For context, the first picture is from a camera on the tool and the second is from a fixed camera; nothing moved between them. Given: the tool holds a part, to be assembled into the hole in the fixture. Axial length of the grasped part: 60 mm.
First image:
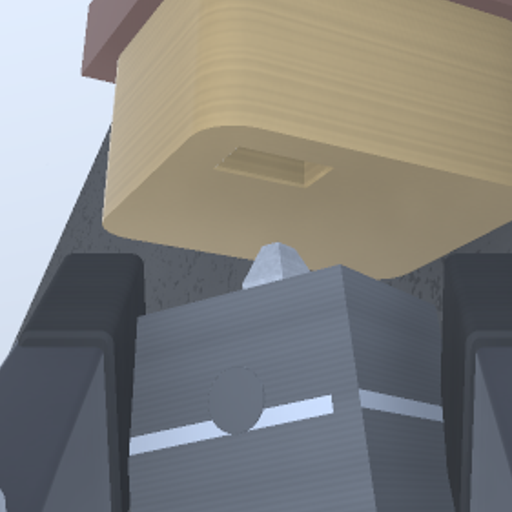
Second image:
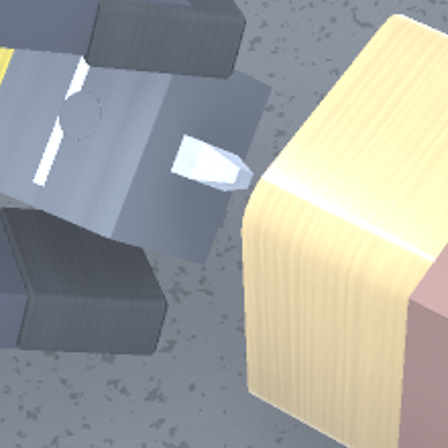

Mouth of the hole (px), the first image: (273, 168)
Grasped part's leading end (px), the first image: (278, 247)
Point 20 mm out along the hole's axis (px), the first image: (270, 336)
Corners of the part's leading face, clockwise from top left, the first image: (262, 246), (278, 241), (295, 248), (279, 253)
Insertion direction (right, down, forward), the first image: [0.00, -0.87, 0.49]
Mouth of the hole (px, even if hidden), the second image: (281, 212)
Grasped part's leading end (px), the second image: (243, 178)
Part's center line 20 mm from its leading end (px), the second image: (122, 131)
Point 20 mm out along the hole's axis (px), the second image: (152, 147)
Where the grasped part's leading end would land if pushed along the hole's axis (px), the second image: (296, 204)
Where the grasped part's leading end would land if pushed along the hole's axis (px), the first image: (279, 183)
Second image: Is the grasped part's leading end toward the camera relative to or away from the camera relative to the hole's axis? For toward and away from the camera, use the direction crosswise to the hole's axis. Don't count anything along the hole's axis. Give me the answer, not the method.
Away
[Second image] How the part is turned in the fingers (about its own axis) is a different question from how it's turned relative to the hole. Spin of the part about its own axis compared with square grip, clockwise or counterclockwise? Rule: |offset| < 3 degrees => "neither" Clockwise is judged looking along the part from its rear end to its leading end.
Counterclockwise
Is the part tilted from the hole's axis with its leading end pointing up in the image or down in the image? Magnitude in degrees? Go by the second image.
5 degrees up
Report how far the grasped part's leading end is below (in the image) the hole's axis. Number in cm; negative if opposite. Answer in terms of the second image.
-0.17
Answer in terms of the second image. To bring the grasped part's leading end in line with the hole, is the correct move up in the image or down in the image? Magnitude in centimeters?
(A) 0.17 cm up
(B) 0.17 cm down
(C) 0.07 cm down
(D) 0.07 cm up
B
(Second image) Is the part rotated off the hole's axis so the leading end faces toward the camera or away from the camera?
Toward
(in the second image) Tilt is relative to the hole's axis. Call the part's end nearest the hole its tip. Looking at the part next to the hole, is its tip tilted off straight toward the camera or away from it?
Its tip is tilted off toward the camera.
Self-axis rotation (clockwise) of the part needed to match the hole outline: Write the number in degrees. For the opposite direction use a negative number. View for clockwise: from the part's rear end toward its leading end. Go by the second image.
-35
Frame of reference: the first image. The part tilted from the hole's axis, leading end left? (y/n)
Yes
